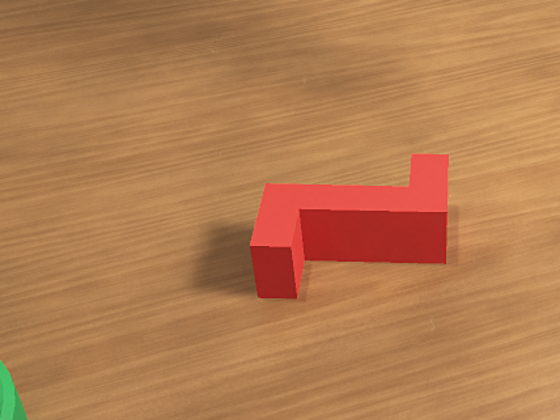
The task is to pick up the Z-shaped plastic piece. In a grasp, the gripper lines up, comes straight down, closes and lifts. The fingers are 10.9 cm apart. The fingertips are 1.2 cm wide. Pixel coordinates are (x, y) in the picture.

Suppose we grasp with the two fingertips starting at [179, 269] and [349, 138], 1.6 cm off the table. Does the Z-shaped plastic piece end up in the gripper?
No
